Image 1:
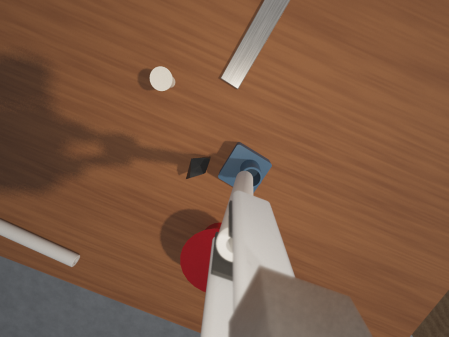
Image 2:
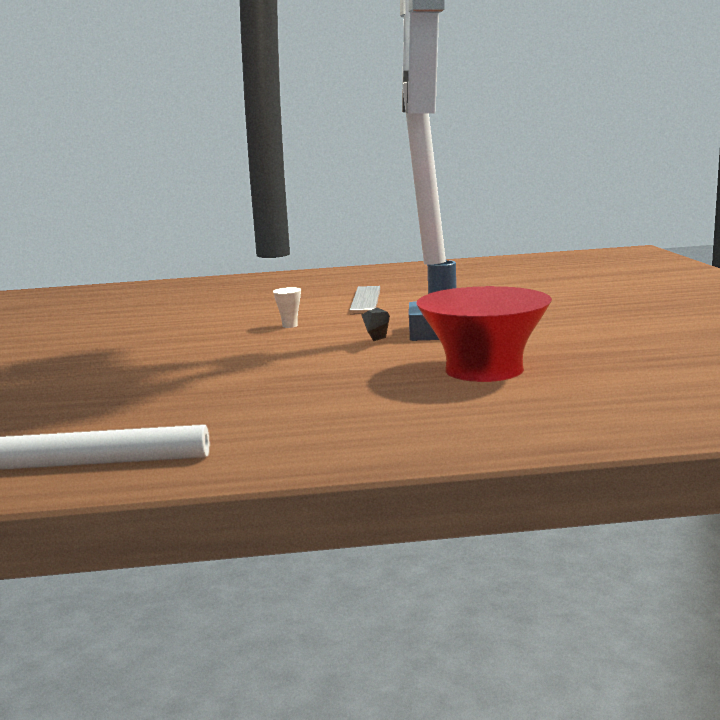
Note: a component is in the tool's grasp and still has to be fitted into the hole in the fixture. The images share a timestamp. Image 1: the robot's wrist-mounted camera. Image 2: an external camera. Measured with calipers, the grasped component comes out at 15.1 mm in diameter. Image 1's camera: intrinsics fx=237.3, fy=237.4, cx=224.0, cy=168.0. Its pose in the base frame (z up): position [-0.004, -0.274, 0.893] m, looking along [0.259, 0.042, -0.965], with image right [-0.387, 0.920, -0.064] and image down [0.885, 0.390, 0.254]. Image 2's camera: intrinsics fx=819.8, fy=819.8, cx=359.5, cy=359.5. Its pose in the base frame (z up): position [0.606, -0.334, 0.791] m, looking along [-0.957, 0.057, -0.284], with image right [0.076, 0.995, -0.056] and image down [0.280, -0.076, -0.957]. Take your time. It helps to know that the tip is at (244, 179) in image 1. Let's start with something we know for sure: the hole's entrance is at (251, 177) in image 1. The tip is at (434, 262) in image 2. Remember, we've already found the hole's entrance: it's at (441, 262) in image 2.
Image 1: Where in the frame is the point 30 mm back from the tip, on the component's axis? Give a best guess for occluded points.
(243, 187)
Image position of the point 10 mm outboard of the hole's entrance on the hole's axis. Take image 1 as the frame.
(251, 181)
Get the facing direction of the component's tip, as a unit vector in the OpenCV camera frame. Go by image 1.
[0.11, -0.17, 0.98]
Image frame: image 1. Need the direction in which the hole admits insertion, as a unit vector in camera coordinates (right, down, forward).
[0.06, -0.25, 0.97]
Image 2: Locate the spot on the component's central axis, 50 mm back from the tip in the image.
(426, 189)
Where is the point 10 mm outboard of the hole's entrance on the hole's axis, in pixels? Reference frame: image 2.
(441, 248)
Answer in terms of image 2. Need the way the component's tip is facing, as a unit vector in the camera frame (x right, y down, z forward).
[0.14, 0.96, 0.23]
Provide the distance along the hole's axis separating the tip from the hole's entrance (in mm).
1 mm
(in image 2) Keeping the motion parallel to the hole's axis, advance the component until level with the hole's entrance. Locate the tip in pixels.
(434, 263)
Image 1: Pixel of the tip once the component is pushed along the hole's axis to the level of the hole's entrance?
(244, 178)
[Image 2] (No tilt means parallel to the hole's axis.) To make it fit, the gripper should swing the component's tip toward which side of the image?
Left
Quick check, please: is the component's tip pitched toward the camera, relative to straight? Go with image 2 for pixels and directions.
Yes
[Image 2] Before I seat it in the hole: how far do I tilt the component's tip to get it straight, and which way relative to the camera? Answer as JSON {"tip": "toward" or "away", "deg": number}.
{"tip": "away", "deg": 3}
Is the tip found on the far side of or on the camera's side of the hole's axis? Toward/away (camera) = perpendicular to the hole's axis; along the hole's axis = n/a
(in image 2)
camera's side
